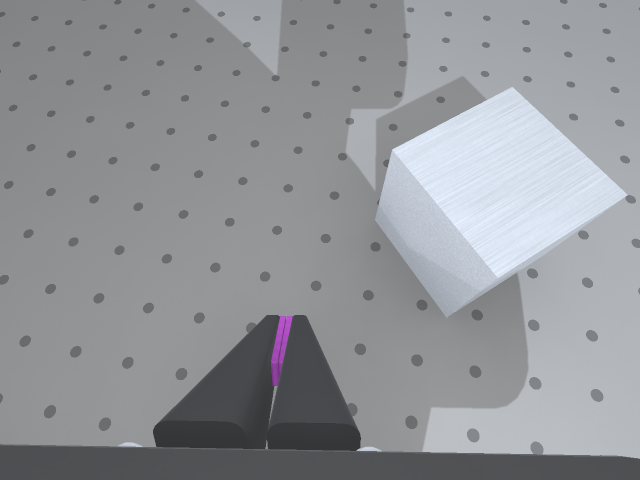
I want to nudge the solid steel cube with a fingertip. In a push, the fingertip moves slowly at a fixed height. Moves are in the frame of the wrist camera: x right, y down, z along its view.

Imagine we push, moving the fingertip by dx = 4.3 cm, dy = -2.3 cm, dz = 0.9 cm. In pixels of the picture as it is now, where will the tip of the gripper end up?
(437, 241)

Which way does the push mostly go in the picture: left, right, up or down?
right

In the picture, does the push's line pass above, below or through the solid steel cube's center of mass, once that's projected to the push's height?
Through it

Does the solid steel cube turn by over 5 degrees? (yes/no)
no
